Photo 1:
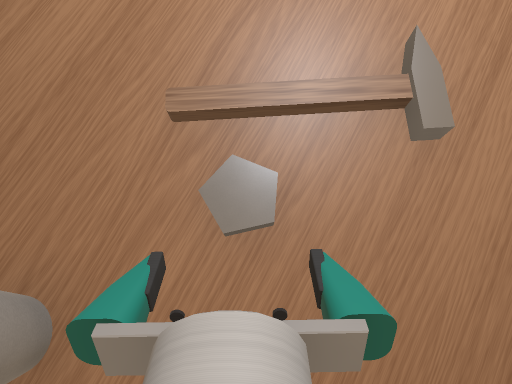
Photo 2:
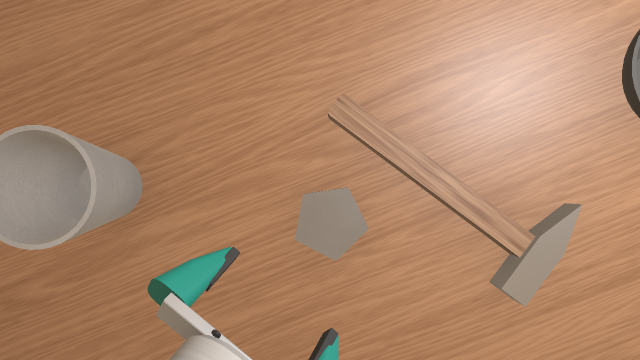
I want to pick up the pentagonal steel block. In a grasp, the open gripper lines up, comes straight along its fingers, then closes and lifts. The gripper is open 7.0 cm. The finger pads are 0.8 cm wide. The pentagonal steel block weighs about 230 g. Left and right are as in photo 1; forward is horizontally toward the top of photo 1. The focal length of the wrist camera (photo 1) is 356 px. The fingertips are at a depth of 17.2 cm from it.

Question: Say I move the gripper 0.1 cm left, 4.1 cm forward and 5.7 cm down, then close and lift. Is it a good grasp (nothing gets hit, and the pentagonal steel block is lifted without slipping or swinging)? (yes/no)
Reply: no
